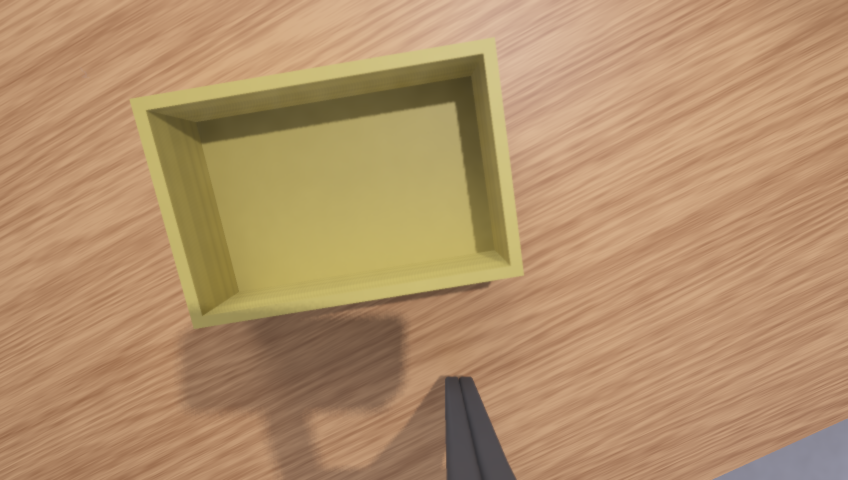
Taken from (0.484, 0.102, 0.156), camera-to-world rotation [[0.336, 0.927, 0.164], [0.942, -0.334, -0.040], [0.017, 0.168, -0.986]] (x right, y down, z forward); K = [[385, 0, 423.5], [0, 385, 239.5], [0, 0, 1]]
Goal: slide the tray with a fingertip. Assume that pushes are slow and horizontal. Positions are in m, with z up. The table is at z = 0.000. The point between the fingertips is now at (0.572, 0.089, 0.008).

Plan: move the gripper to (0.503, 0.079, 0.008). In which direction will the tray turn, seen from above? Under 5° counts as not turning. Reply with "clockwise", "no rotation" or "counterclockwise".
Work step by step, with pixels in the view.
The push goes from (458, 385) to (376, 239).
In the view, it goes mostly up.
The center of mass is at (346, 189).
The push's line passes through the center of mass.
Pushing up, through the center of mass, slides it with almost no turn.
Answer: no rotation
